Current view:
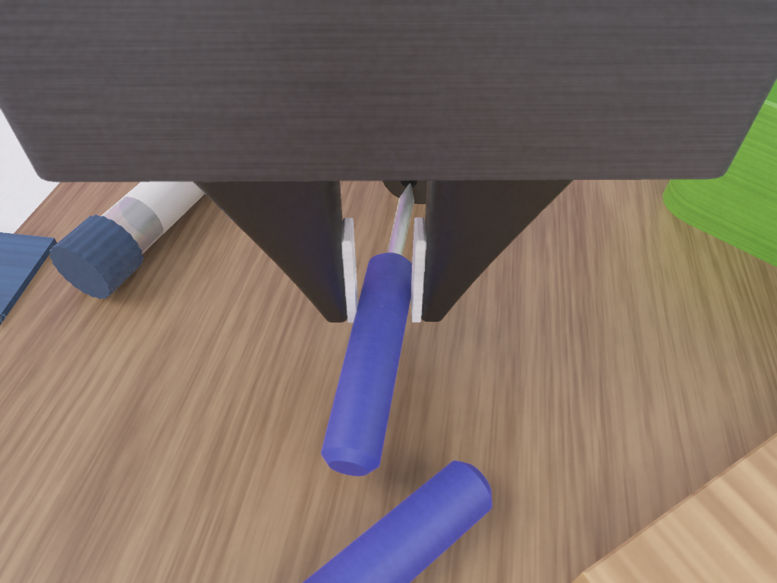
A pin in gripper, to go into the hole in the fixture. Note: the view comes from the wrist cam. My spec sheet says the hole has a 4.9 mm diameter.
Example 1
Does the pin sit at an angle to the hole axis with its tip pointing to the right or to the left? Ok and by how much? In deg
left, 1.5°
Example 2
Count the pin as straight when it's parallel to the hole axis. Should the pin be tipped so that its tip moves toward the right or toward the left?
Its tip should move toward the right.
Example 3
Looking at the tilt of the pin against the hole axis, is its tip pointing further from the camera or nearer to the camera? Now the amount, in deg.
nearer, 6.3°
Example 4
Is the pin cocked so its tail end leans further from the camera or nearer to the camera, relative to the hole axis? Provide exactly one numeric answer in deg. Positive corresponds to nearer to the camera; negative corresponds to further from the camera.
-6.3
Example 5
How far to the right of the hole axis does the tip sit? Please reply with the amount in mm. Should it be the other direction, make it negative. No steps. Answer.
1
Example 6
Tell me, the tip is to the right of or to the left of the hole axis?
right
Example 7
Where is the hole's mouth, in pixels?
(408,181)
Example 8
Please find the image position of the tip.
(410,184)
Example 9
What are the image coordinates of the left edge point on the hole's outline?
(400,178)
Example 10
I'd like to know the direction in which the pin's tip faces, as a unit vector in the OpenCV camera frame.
[0.17, -0.80, 0.57]
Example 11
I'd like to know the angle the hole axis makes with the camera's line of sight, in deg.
37.8°
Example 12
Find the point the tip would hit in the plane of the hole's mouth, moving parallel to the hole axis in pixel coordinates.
(411,180)
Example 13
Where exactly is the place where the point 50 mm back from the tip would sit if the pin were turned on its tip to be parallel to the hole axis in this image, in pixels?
(375,317)
